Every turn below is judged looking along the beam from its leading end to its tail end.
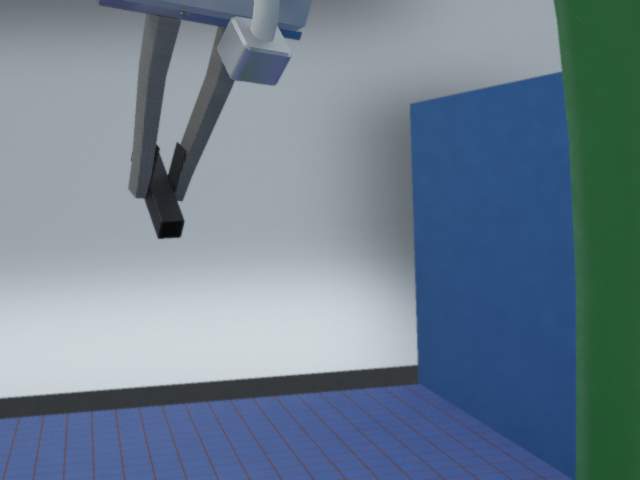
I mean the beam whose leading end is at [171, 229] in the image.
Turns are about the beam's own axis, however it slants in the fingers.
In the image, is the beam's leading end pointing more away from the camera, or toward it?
toward

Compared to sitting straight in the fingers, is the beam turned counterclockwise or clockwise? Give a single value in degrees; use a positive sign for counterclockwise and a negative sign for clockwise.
11
